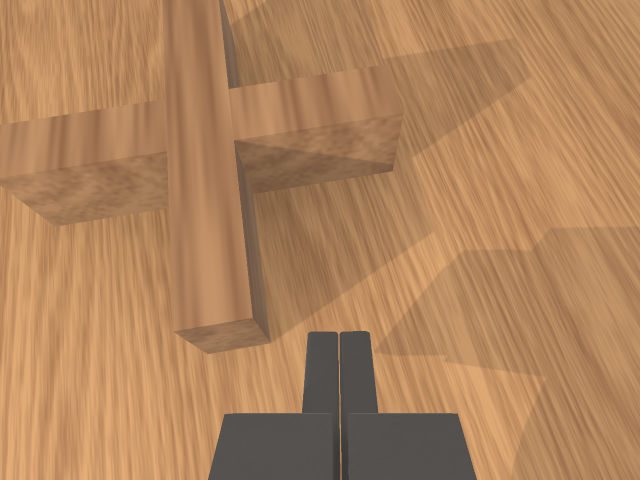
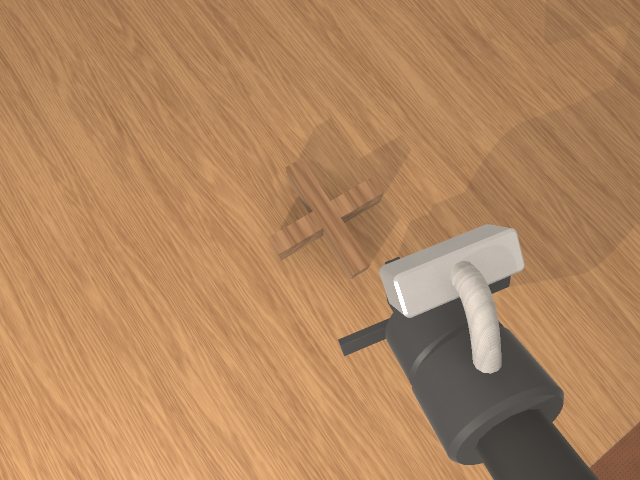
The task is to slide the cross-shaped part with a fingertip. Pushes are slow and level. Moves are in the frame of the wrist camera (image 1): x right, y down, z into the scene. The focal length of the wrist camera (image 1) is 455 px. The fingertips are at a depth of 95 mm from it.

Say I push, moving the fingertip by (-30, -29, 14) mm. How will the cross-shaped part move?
It slides, and turns clockwise by about 15° (seen from above).
